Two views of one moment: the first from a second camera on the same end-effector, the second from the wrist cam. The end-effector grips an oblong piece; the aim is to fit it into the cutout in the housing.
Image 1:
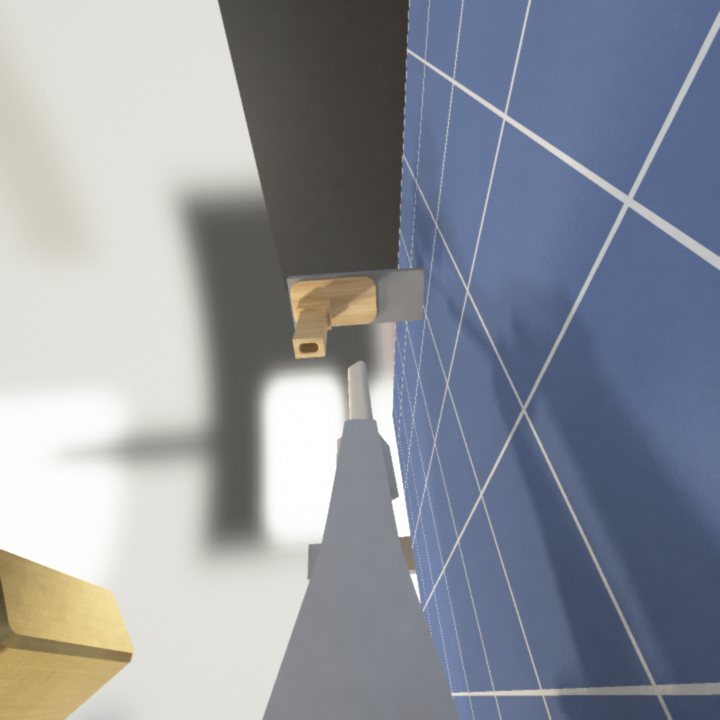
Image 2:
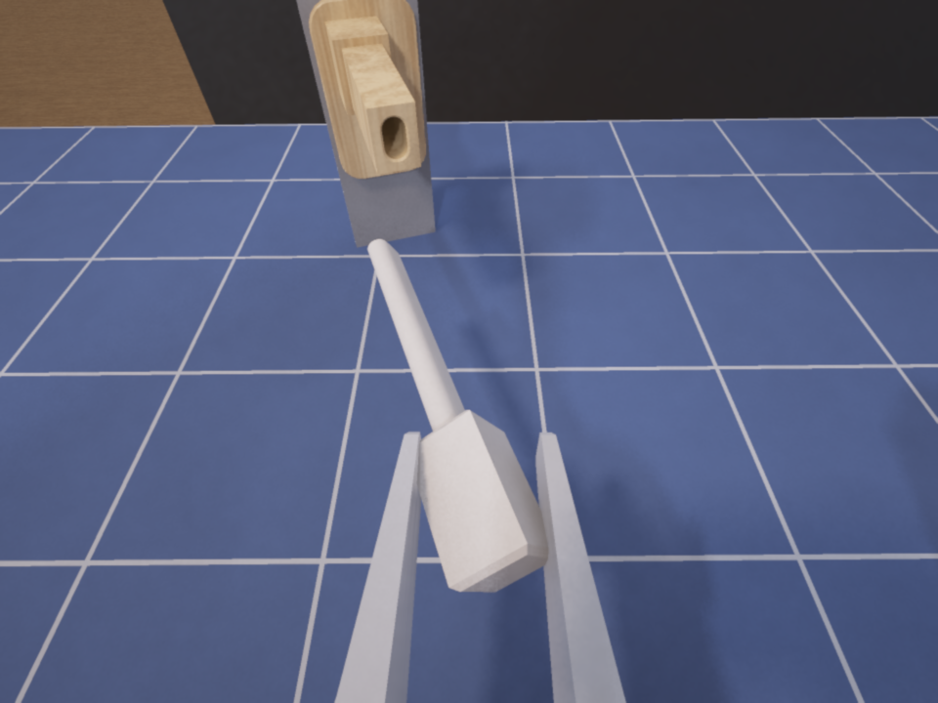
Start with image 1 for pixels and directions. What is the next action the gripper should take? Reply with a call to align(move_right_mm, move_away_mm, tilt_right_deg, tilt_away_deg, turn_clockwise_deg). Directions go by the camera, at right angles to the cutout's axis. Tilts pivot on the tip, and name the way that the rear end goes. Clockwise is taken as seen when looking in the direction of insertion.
align(-24.1, -4.9, 0, 2, 30)
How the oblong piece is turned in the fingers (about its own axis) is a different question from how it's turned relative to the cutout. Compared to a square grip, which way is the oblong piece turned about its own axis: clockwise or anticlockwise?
anticlockwise
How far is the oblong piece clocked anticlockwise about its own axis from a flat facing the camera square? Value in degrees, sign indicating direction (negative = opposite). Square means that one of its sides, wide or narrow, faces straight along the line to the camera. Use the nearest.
29.7
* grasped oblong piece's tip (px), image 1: (356, 368)
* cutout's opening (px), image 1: (309, 348)
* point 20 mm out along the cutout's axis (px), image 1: (305, 367)
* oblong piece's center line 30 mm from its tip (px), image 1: (359, 401)
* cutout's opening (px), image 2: (395, 139)
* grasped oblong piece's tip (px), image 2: (384, 253)
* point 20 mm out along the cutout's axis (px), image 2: (415, 184)
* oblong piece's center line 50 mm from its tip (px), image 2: (446, 413)
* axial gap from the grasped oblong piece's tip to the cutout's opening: 9.7 mm
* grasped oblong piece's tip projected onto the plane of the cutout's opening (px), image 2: (376, 231)
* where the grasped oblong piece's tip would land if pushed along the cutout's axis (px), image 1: (356, 358)
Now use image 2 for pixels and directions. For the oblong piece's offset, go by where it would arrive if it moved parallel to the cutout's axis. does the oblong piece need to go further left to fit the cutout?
no
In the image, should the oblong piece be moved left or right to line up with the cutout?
Right
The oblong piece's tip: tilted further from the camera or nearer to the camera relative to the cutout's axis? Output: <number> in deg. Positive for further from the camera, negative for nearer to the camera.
-0.7
